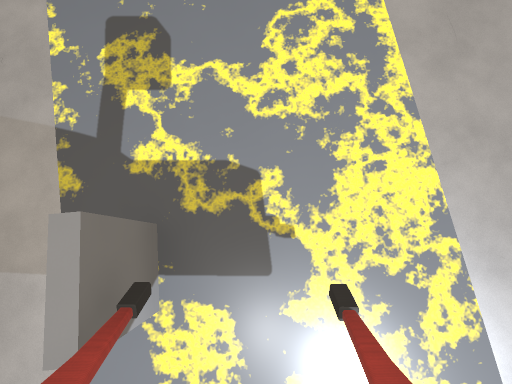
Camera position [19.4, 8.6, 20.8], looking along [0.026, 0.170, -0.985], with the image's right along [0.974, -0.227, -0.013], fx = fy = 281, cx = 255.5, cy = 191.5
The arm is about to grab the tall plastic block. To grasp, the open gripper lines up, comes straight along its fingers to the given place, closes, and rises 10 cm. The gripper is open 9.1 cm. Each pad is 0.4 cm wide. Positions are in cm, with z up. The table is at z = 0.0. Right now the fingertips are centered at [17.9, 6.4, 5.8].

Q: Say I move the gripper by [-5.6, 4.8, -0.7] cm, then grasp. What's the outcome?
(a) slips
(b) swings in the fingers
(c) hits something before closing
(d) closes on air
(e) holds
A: e

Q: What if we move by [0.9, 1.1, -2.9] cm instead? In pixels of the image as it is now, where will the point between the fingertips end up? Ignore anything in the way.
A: [253, 259]

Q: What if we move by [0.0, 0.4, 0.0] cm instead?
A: [238, 281]

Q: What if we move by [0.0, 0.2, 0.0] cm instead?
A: [239, 285]

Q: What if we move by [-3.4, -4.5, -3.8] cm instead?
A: [205, 365]

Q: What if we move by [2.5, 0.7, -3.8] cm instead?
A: [279, 258]

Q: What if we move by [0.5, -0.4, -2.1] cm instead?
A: [252, 288]
